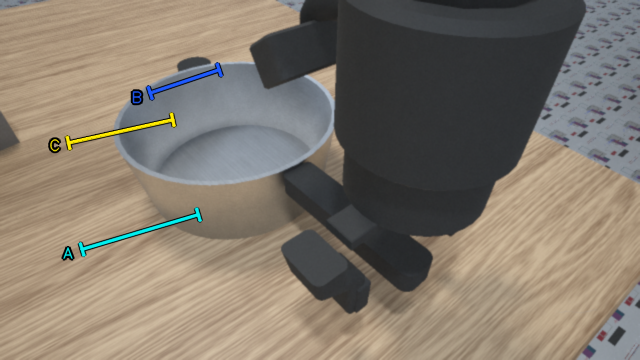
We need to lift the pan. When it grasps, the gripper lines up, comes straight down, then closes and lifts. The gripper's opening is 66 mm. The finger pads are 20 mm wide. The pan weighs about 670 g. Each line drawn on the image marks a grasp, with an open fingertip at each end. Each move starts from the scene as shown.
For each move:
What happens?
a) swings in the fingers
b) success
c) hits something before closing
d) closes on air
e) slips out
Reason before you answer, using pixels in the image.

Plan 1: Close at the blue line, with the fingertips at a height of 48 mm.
Open fingertips: (150, 93) and (219, 69)
Way in: clear.
The fingers overlap it by 14 mm from their tips.
They meet a corner or a slope.
That's too steep for friction to hold.
Answer: e

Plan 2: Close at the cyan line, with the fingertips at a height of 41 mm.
Open fingertips: (82, 249) and (198, 214)
Way in: a finger hits the pan at (190, 183).
Answer: c
